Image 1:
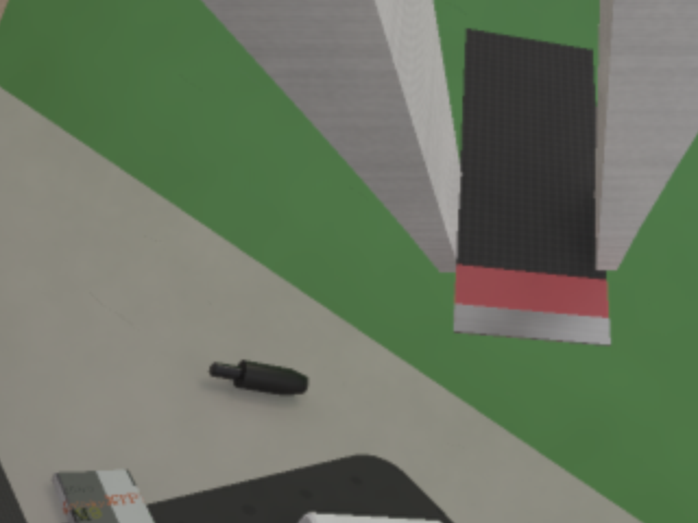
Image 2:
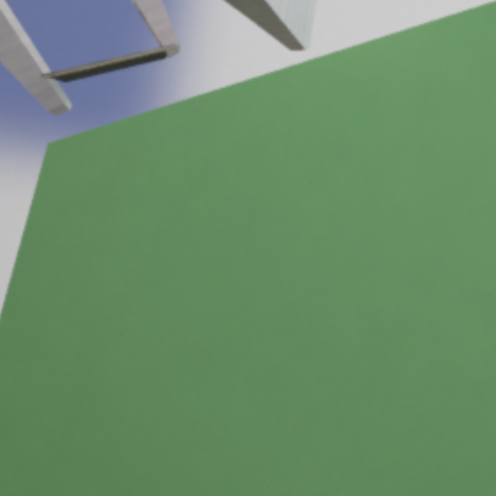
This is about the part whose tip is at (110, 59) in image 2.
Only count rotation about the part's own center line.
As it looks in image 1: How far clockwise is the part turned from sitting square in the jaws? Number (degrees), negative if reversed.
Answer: 15
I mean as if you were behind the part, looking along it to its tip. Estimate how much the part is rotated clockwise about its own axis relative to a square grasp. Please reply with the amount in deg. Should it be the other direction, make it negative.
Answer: -15
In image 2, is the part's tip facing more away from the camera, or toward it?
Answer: toward
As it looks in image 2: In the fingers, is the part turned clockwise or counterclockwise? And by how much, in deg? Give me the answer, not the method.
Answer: clockwise, 15°
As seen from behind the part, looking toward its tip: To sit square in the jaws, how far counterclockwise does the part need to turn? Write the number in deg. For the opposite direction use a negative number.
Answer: -15
